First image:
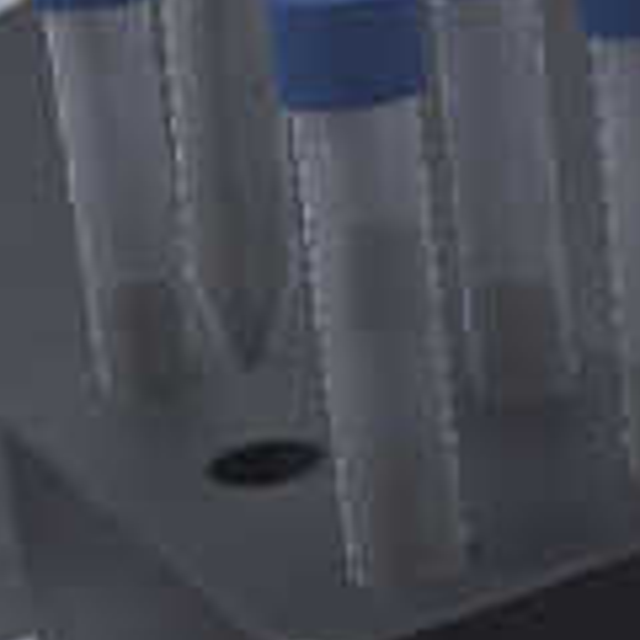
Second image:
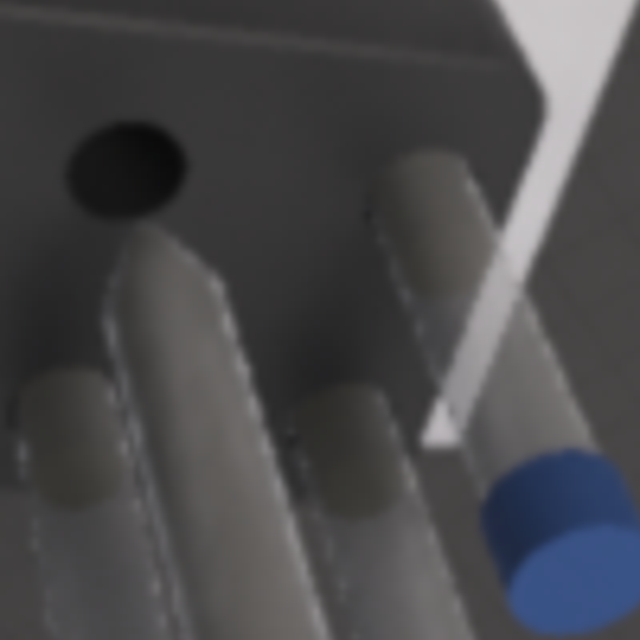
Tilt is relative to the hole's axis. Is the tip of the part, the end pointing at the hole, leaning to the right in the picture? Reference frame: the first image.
No
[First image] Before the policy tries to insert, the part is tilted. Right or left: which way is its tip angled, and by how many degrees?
Left, 3 degrees
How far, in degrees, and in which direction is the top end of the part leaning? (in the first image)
3° to the right
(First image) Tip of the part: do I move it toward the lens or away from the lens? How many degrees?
Away from the lens, 3°
